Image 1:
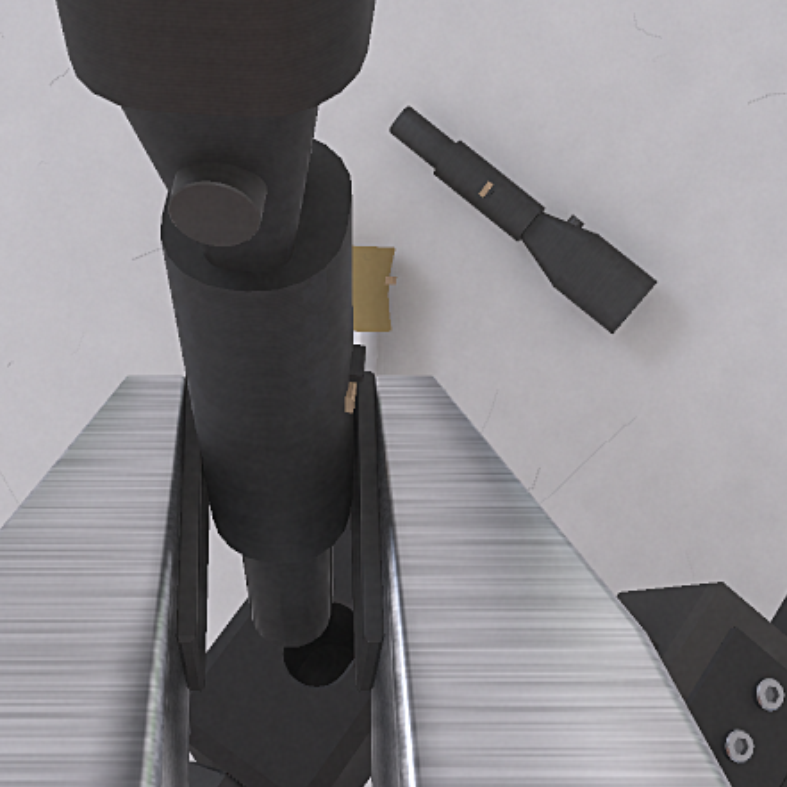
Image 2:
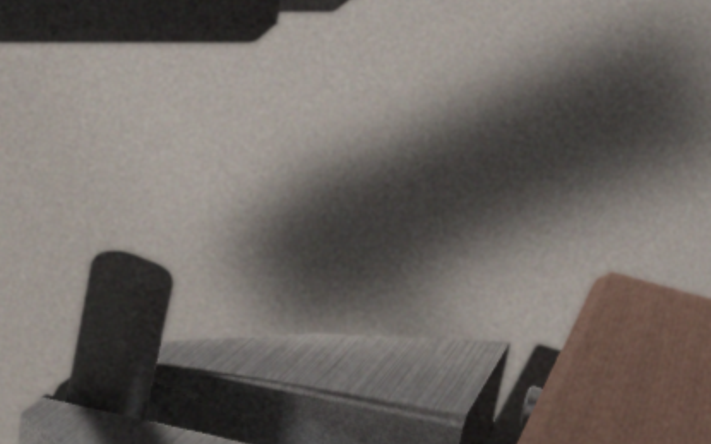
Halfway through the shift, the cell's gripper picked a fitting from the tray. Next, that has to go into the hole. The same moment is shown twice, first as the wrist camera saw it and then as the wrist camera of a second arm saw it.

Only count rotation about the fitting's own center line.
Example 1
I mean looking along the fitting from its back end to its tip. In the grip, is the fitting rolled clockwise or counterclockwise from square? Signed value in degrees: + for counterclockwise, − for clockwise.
-8.0
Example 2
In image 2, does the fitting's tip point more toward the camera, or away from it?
Toward
